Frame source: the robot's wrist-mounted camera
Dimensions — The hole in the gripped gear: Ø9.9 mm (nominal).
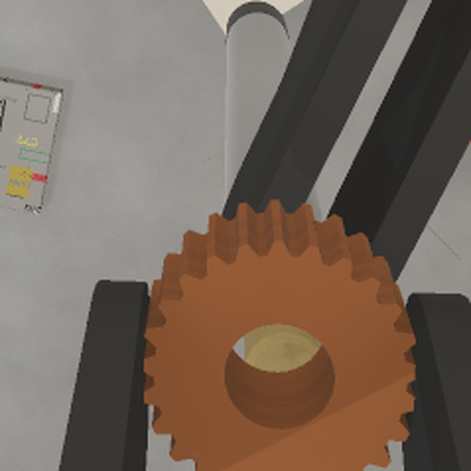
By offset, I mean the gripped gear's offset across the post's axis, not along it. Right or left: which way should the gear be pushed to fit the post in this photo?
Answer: It should be pushed to the right.

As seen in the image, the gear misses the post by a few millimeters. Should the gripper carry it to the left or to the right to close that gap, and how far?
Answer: To the right, 1 mm

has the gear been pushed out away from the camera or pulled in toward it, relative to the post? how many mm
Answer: pulled in toward the camera, 9 mm

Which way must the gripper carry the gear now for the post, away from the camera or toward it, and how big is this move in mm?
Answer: Away from the camera, 9 mm.
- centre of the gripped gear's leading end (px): (275, 324)
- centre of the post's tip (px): (286, 375)
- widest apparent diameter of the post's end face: 69 px
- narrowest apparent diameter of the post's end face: 64 px
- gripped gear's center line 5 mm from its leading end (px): (277, 351)
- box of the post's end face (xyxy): [251, 343, 320, 408]
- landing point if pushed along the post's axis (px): (273, 297)
